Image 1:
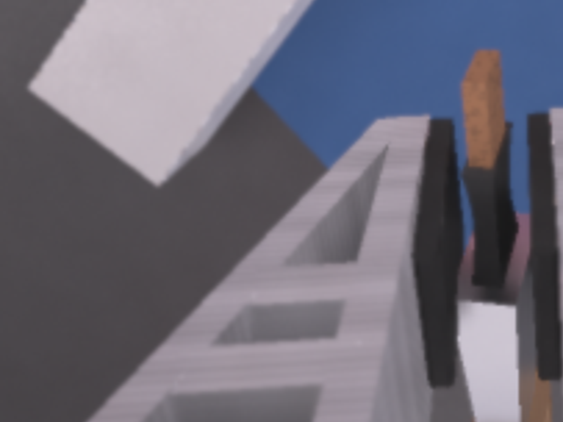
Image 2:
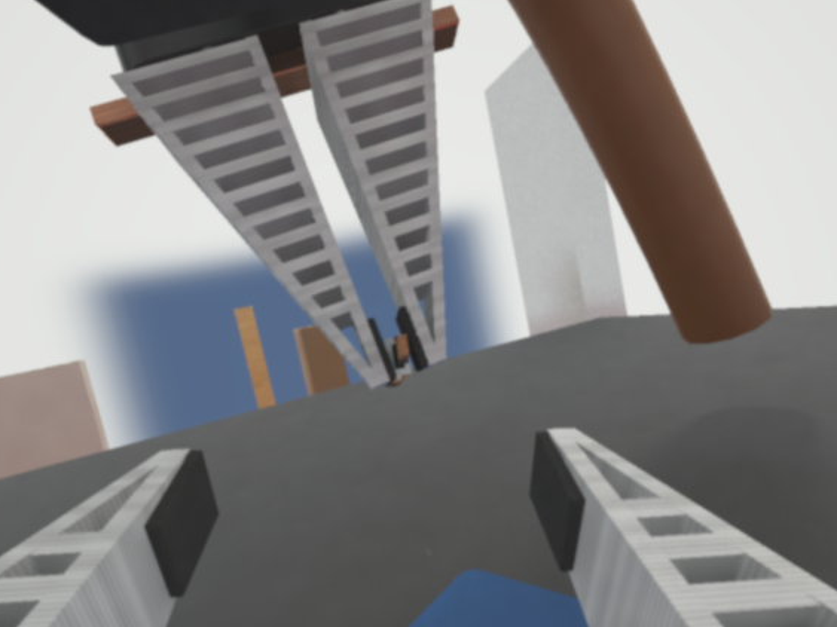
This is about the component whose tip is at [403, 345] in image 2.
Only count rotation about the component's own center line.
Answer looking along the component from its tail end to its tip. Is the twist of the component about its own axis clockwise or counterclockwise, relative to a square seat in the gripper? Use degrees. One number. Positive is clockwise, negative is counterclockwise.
-12.3

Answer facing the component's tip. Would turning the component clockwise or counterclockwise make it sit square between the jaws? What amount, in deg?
Counterclockwise, 12.3 deg

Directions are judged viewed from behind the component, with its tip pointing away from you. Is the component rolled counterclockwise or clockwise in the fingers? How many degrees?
Counterclockwise, 12.3 deg
